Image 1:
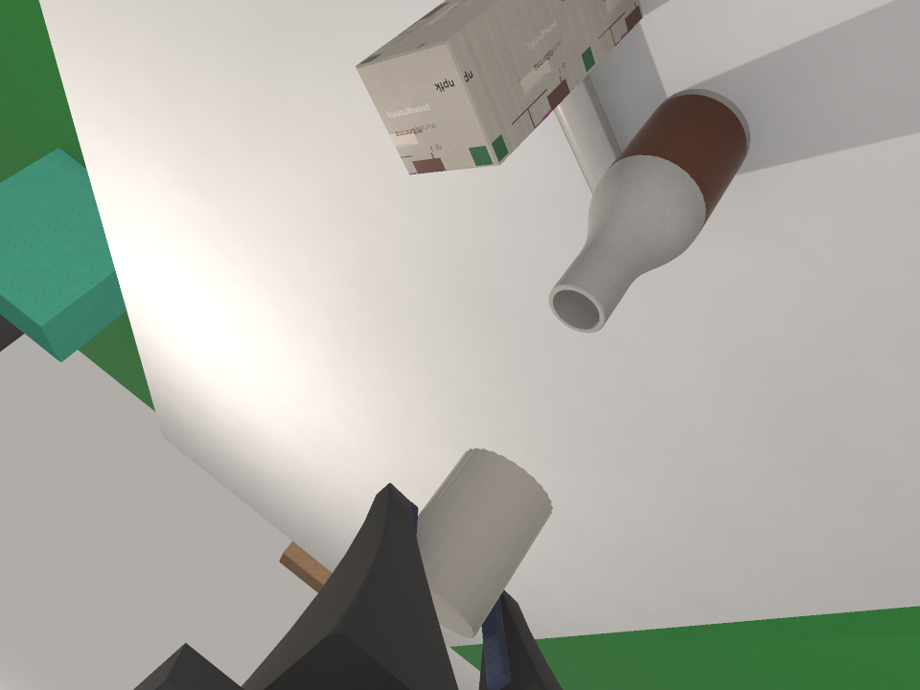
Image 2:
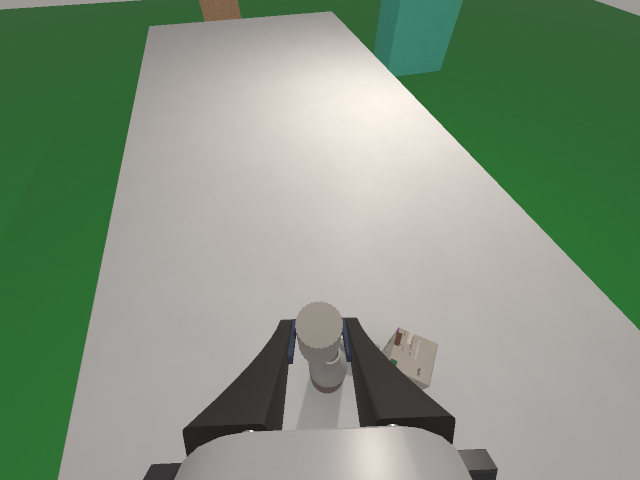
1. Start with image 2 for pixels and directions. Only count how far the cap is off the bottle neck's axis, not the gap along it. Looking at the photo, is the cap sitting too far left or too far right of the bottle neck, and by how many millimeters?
Too far left, 7 mm
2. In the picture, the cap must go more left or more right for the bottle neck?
More right
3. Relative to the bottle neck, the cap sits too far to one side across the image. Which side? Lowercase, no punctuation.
left
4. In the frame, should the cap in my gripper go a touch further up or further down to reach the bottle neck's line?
up
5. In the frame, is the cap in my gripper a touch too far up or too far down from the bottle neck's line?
down
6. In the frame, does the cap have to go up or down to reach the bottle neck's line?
It has to go up in the frame.
